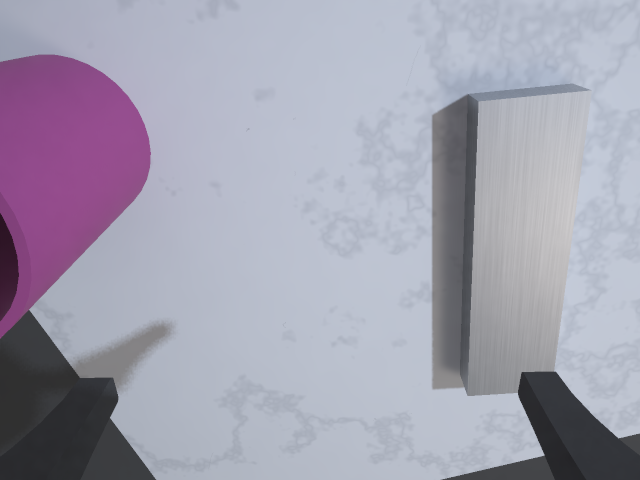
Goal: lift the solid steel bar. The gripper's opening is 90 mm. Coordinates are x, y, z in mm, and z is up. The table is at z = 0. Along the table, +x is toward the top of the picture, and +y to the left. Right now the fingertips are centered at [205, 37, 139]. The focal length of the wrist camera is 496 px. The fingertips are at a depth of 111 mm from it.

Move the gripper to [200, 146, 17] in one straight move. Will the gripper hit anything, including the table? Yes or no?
Yes

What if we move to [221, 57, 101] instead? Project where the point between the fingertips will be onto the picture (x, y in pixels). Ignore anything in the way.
[250, 243]

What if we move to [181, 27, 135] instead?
[358, 443]

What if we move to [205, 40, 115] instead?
[307, 320]

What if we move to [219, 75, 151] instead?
[113, 370]

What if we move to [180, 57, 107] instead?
[253, 371]

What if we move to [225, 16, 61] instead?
[382, 182]

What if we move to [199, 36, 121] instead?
[324, 351]
